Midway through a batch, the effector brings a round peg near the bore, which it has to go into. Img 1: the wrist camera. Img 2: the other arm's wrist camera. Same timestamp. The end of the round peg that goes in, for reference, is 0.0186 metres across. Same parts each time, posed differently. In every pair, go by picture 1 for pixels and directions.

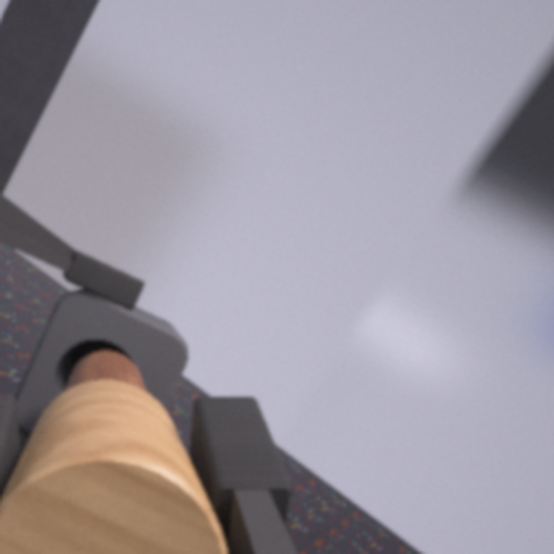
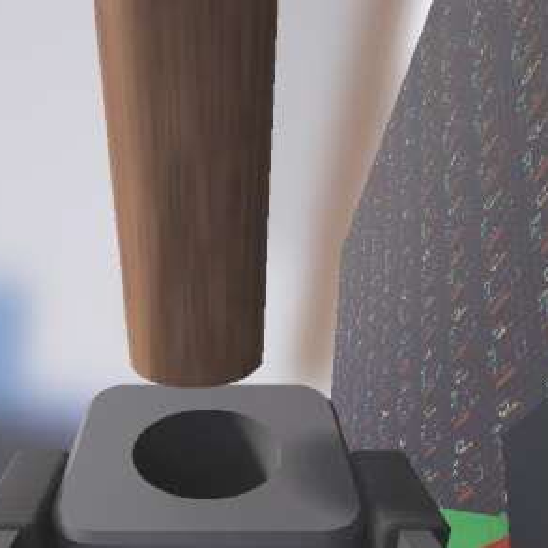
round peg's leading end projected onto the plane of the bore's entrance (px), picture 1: [108, 380]

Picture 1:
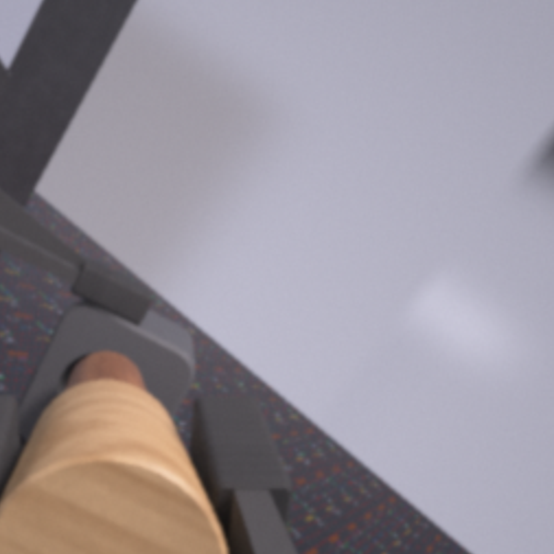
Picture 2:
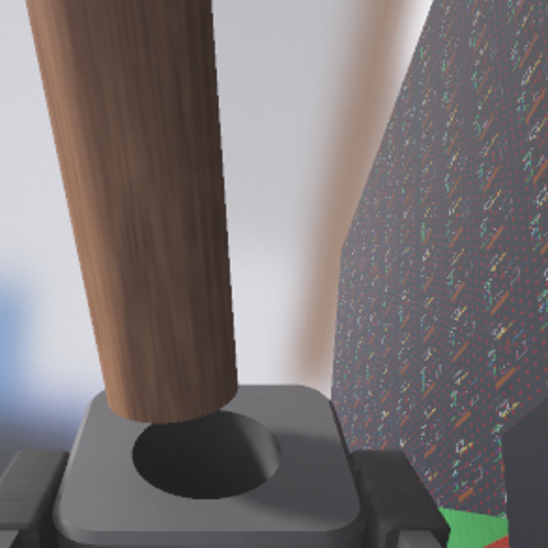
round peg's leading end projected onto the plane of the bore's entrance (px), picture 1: [110, 381]

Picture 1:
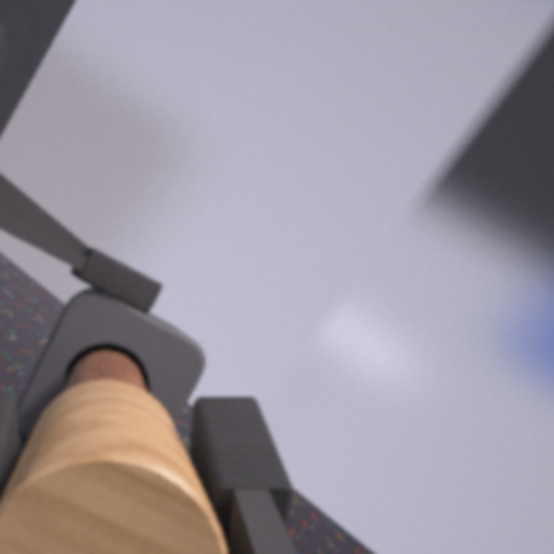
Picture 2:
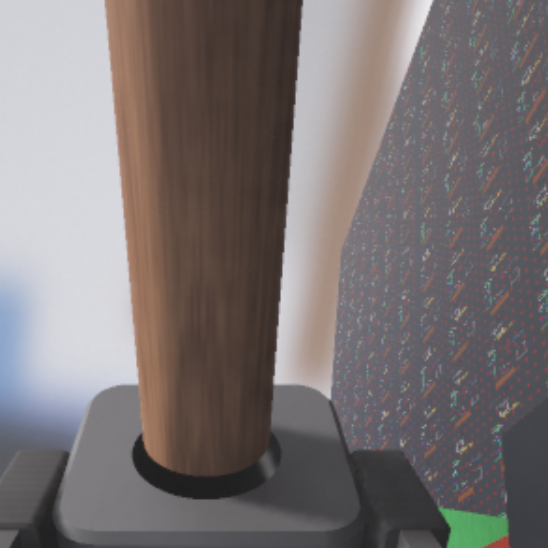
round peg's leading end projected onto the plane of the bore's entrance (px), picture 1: [105, 386]

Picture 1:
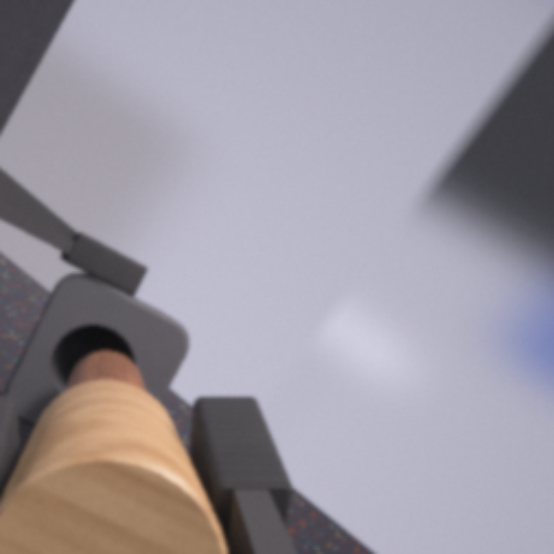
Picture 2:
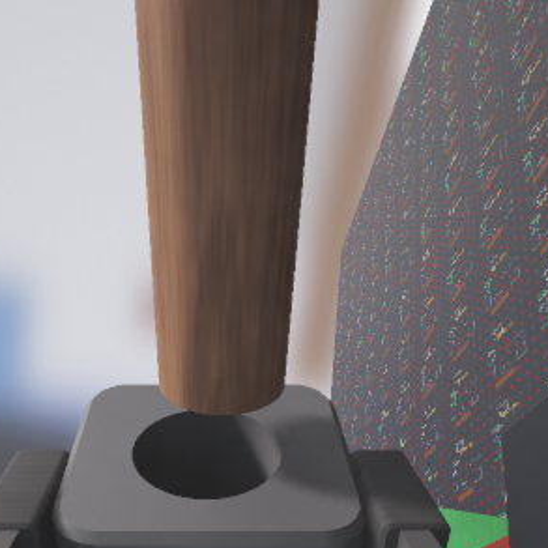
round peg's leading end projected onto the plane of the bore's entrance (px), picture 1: [105, 382]

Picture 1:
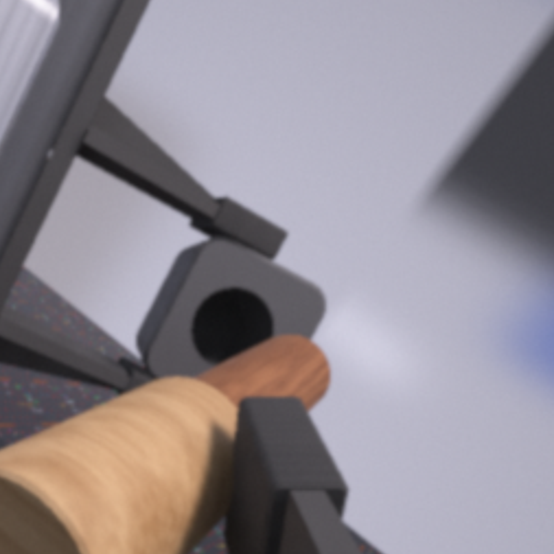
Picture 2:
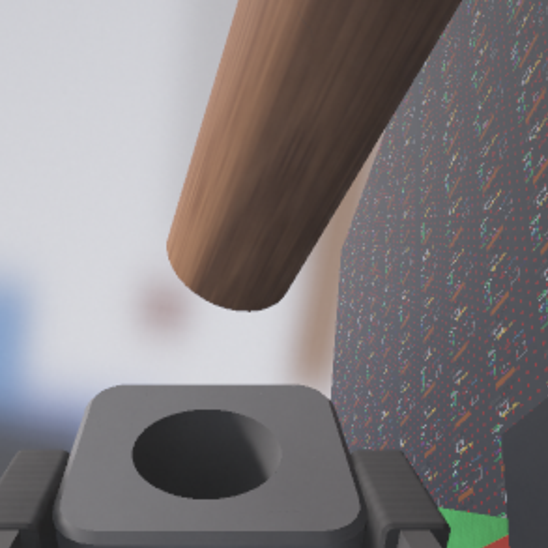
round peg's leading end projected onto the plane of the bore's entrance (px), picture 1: [265, 360]
